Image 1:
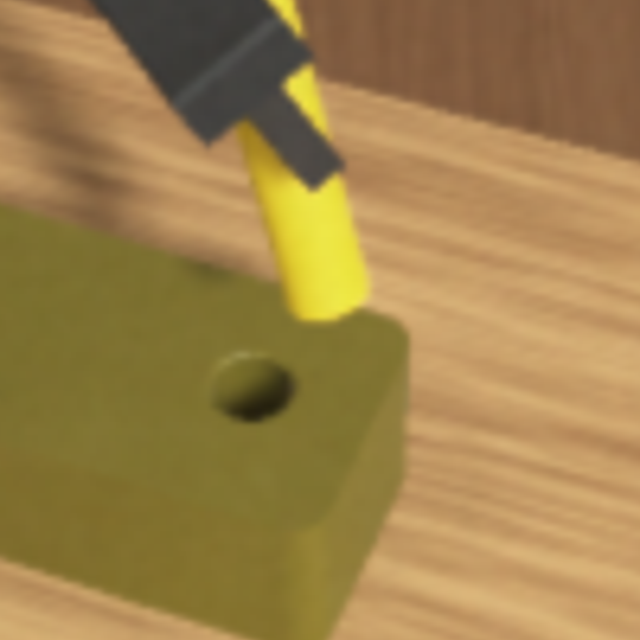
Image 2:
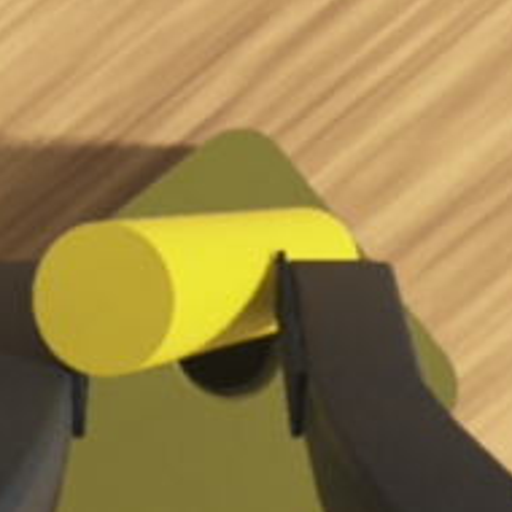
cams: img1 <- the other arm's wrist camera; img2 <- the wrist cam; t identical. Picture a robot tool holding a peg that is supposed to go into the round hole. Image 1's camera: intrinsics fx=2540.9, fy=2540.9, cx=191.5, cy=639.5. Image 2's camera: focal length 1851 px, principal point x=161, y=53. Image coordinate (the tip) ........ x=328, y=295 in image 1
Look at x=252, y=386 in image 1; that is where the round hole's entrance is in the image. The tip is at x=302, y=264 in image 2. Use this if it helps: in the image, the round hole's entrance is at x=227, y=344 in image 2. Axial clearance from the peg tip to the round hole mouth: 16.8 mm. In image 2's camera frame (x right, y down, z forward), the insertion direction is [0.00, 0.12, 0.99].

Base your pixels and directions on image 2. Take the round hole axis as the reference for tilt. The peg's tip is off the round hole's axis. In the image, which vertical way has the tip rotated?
Up

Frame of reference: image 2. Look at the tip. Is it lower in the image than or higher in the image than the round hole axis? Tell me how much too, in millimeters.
Higher, 6.9 mm

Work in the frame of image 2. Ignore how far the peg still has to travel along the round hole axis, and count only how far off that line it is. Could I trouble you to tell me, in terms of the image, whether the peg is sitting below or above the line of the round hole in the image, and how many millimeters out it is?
Above, 6.9 mm

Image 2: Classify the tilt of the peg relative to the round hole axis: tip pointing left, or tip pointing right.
Right

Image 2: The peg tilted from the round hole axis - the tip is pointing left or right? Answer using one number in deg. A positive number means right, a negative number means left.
21
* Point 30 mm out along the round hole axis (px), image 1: x=241, y=202
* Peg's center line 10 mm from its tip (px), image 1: x=305, y=215
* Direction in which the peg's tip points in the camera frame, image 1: [0.27, 0.74, 0.62]
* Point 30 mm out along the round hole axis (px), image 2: x=241, y=359
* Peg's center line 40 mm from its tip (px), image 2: x=112, y=297
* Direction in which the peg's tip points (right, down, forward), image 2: [0.35, 0.06, 0.93]
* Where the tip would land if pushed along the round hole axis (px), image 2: x=288, y=265
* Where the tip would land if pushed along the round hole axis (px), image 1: x=329, y=394

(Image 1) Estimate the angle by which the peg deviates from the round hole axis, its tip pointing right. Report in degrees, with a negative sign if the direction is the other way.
12

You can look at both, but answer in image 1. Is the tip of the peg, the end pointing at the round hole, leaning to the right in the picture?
Yes

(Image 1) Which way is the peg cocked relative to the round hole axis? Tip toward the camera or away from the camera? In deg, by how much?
Toward, 17°

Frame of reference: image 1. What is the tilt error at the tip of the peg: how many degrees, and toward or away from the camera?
17° toward the camera
